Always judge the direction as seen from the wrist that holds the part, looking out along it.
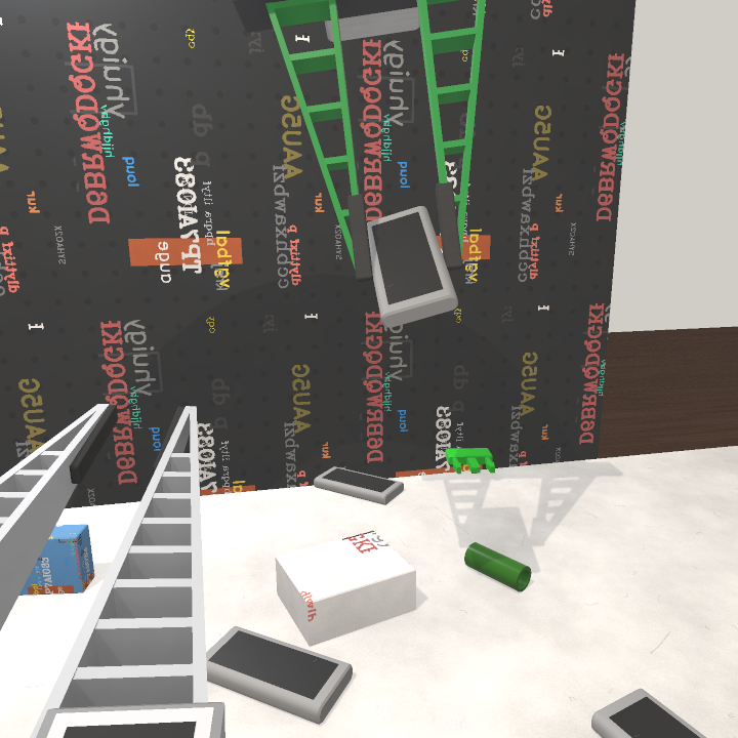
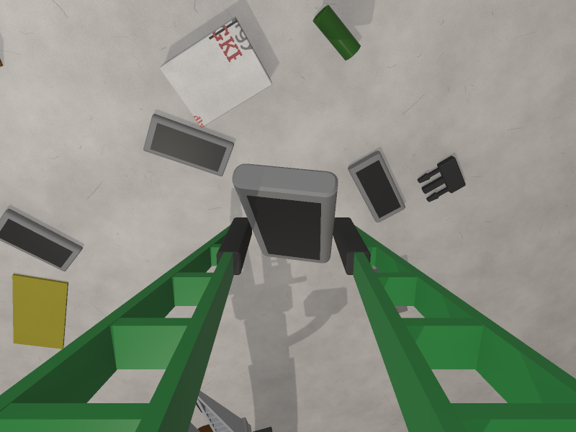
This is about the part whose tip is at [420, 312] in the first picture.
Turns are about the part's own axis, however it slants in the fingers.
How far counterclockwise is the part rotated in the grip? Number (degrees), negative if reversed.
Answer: -9
